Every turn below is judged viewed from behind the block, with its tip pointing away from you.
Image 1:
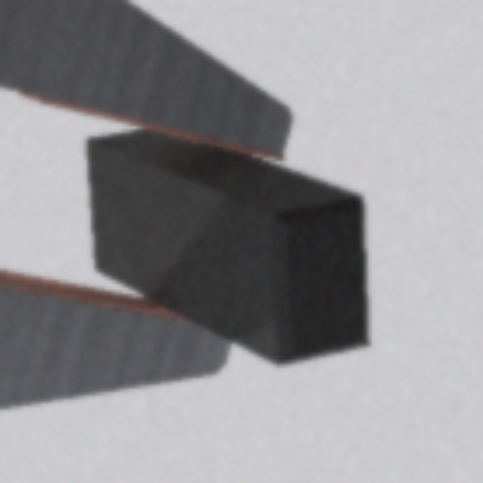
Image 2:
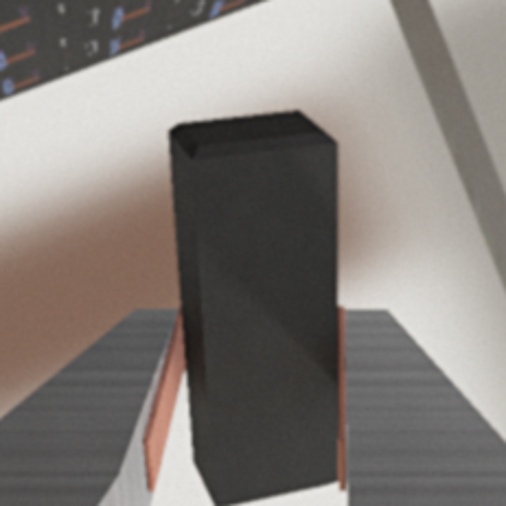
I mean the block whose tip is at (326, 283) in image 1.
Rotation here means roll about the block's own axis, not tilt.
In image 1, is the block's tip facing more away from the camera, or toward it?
Toward
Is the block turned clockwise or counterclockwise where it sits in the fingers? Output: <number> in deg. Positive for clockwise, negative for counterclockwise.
21
